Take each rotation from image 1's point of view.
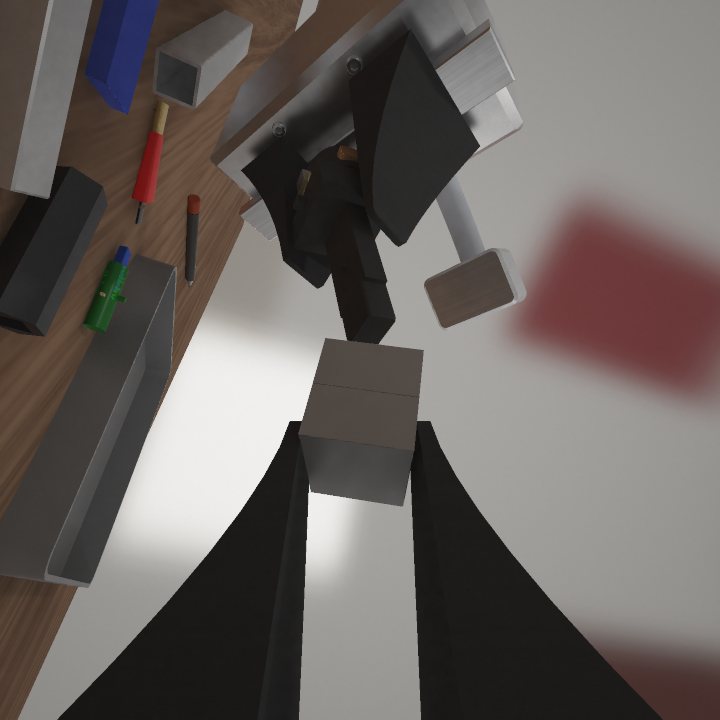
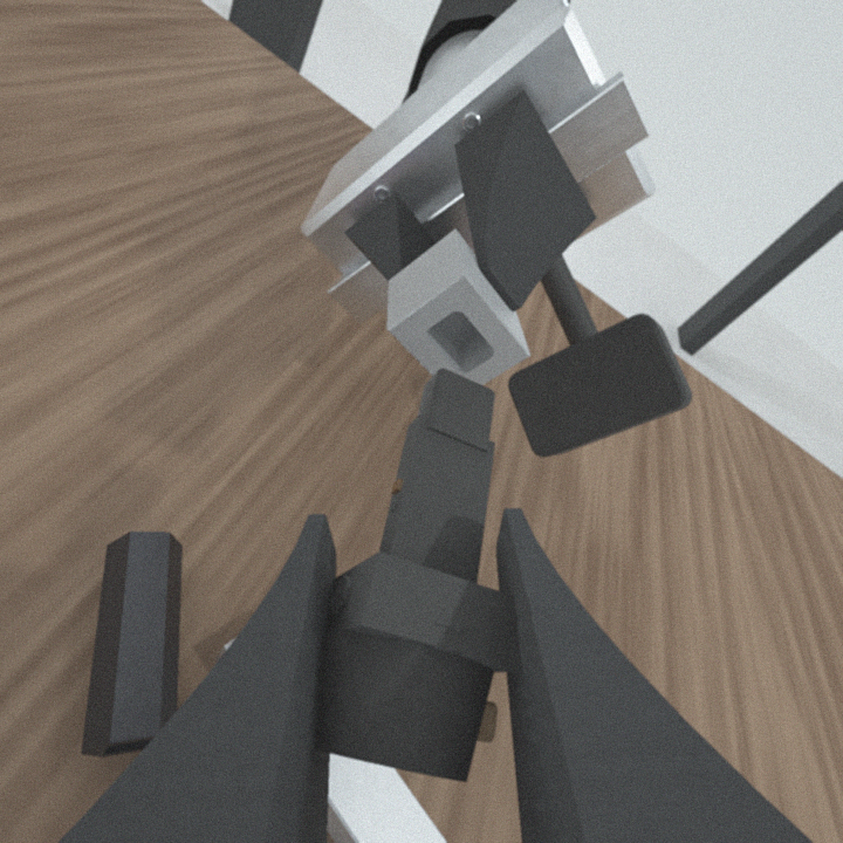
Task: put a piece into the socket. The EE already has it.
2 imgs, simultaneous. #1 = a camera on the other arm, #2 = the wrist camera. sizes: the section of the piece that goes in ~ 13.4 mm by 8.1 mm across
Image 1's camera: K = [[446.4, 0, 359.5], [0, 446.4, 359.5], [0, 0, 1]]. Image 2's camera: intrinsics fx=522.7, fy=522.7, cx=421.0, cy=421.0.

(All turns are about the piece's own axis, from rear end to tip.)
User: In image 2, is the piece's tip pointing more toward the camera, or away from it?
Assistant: away

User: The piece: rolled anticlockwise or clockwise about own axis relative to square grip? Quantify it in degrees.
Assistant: 25° anticlockwise

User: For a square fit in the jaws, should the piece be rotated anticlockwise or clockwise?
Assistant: clockwise
